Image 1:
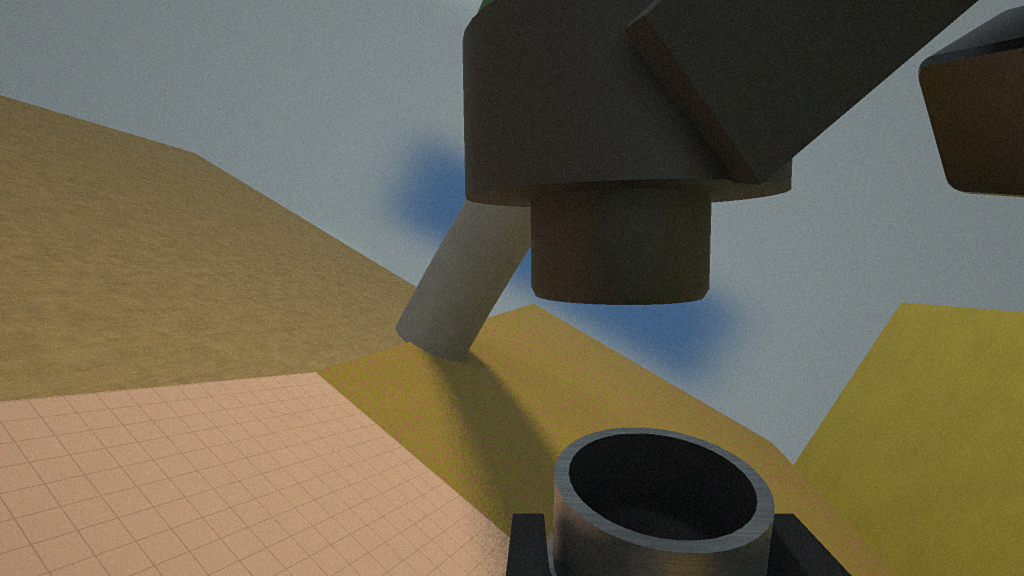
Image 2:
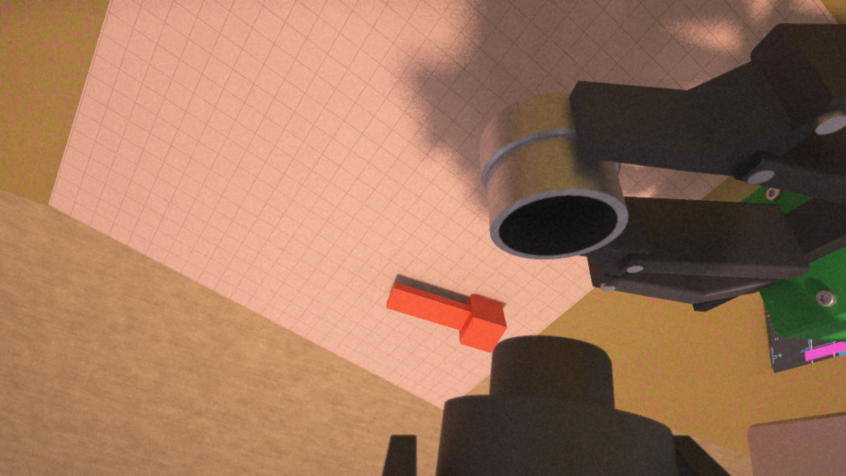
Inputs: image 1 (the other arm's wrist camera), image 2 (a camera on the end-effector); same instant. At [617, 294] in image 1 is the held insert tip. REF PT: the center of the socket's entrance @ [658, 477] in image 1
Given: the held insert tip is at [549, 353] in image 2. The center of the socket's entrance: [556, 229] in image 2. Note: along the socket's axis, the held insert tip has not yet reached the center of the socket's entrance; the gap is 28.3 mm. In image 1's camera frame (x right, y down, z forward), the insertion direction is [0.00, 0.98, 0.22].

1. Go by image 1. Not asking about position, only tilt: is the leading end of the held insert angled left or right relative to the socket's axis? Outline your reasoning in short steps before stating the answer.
Leading end at [617, 294]
30 mm back along its center line: [618, 81]
If it were straight, that would be at [627, 74]
The difference has a component of 9.8 px left
At about 7.52 px/mm, that's 9.8 / 7.52 = 1.3 mm
Its back end leans asin(1.3 / 30) = 2° that way, so its leading end points right
=> Right
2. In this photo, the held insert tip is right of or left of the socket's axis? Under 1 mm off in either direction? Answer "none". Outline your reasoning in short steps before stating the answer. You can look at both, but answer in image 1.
Leading end at [617, 294], socket at [658, 477]
Gap along the axis ≈ 28.3 mm
Pushed straight in, it lands at [608, 469]
Its miss has a component of 50.3 px left
Scale that way ≈ 6.68 px/mm
Offset = 50.3 / 6.68 = 7.5 mm
=> Left
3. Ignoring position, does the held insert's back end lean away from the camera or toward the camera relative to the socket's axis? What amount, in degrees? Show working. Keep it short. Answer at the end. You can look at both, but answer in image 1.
If it were straight, the held insert would be seen about 77° from end-on
It's seen about 84° from end-on
Its back end leans 84 - 77 = 7° away from the camera, so its leading end points toward the camera
=> Away, 7 degrees
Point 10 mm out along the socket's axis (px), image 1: [662, 417]
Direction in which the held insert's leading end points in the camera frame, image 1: [0.01, 1.00, 0.09]
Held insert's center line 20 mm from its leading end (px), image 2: [549, 454]
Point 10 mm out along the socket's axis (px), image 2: [561, 266]
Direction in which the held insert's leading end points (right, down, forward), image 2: [0.16, -0.85, 0.51]
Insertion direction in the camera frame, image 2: [0.03, -0.86, 0.51]
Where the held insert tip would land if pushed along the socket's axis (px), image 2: [536, 242]
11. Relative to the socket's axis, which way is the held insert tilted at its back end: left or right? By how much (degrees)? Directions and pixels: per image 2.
Left, 7 degrees
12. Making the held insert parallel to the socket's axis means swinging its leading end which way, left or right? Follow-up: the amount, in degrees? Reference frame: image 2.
Left, 7 degrees
